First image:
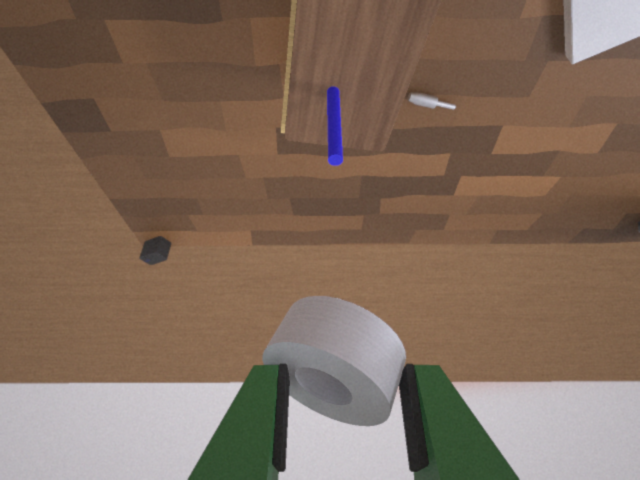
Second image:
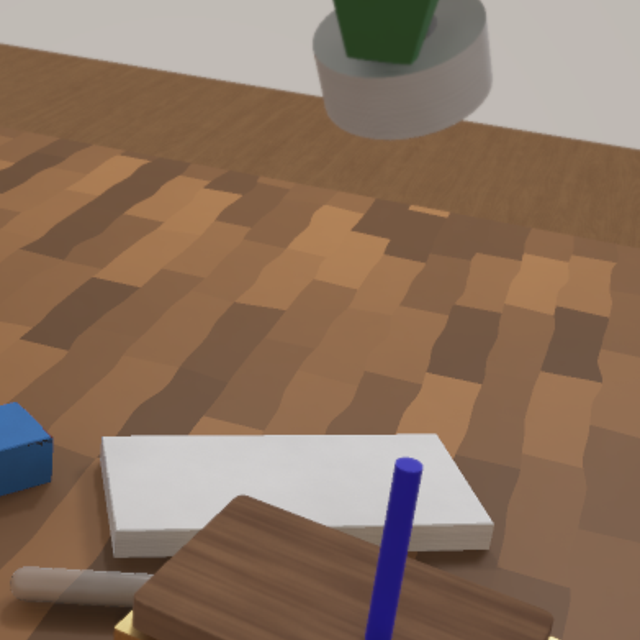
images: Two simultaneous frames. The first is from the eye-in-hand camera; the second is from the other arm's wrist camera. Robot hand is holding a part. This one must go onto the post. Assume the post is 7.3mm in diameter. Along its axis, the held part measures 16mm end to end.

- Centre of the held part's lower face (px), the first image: x=344, y=339
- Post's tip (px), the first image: x=335, y=160
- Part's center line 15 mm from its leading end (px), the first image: x=325, y=382
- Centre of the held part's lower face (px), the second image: x=407, y=90
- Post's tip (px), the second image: x=409, y=464
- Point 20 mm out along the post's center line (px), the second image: x=421, y=396
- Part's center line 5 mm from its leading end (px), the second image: x=404, y=71
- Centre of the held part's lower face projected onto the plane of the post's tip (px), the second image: x=351, y=449
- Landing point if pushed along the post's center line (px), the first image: x=336, y=134
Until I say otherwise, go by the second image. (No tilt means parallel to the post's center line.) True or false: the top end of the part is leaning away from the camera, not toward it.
False
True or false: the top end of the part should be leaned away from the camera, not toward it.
True
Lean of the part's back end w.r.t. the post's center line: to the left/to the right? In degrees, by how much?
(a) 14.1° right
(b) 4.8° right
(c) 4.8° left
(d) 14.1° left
d
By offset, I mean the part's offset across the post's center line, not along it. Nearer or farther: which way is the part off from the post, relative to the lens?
Farther
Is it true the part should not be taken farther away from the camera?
Yes
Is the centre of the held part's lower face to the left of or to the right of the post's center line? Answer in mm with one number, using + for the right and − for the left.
-15.3
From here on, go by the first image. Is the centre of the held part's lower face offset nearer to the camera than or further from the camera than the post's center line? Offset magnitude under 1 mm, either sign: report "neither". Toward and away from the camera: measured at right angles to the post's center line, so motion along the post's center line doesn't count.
Nearer
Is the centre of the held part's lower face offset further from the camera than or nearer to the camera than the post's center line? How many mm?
Nearer, 15.4 mm
